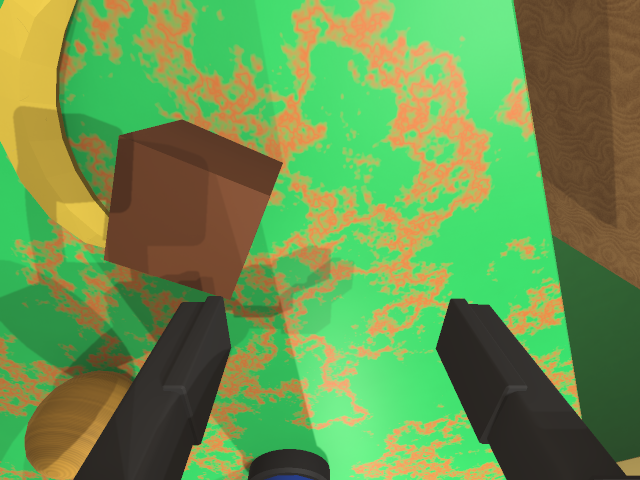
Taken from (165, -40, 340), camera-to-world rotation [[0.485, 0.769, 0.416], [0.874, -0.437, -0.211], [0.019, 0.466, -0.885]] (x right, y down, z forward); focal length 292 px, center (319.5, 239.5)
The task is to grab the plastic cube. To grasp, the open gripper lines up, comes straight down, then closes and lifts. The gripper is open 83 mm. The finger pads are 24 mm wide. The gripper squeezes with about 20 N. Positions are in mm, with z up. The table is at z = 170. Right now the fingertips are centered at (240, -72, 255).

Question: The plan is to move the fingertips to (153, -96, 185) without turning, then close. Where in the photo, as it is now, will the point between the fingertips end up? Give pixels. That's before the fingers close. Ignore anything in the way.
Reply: (203, 124)

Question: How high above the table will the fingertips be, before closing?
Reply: 15 mm

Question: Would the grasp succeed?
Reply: No
